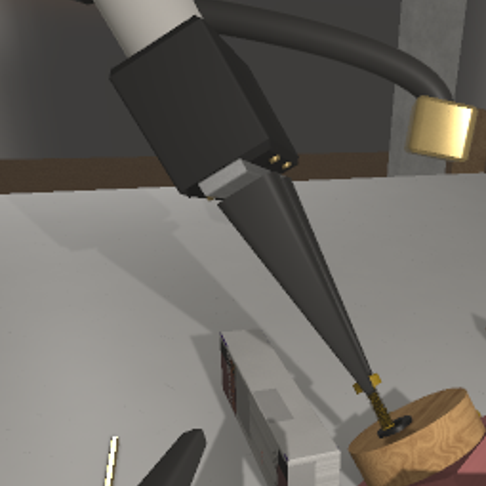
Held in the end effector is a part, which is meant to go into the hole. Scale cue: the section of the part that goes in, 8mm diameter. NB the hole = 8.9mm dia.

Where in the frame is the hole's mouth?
(393, 424)
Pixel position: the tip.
(388, 427)
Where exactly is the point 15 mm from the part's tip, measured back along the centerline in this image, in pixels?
(376, 402)
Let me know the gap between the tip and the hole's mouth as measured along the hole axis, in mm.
0.6 mm
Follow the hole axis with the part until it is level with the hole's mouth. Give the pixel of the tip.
(389, 428)
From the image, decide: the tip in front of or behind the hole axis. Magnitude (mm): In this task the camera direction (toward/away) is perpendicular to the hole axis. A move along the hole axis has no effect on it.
Hard to tell from this view: somewhere between 18.0 mm in front and 2.0 mm behind. I'd look again from closer, or from another side.
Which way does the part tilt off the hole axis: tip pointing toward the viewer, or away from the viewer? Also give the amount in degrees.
Hard to tell from this view: probably between 29° toward and 3° away. A closer look or another angle would help.
